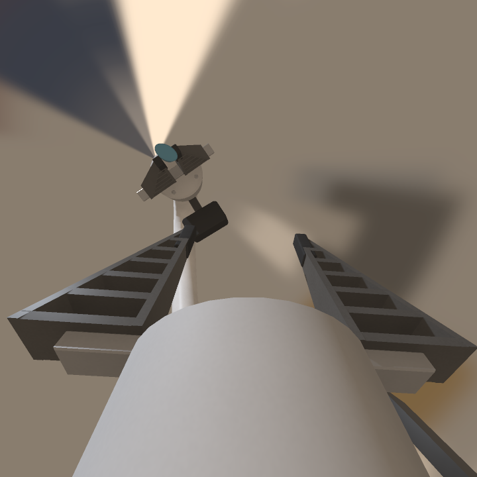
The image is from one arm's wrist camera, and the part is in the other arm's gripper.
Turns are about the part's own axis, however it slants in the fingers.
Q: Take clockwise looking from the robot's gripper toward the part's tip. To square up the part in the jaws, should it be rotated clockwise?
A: No
